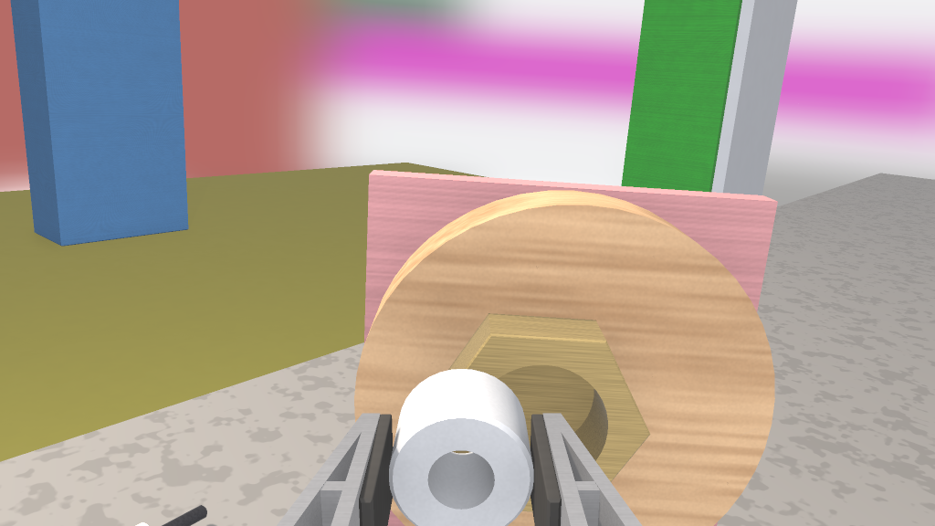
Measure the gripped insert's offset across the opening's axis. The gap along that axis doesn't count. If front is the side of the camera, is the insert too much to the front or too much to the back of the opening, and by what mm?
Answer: Too much to the front, 3 mm.
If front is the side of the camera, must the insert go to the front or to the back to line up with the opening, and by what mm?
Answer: To the back, 3 mm.
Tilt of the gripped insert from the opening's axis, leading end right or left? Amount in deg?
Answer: 0°
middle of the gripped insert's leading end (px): (462, 427)
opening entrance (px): (539, 428)
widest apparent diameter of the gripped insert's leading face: 127 px
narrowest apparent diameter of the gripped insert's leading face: 114 px
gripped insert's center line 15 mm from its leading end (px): (461, 465)
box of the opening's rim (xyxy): [470, 365, 608, 488]
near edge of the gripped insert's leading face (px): (455, 369)
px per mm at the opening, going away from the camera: 4.1
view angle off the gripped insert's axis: 29°
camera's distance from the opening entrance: 15.6 cm
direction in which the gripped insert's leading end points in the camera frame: [0.00, -0.26, 0.96]
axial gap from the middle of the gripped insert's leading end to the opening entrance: 1 mm
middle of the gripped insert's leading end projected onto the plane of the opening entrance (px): (462, 424)
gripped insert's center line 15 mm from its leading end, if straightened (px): (461, 465)
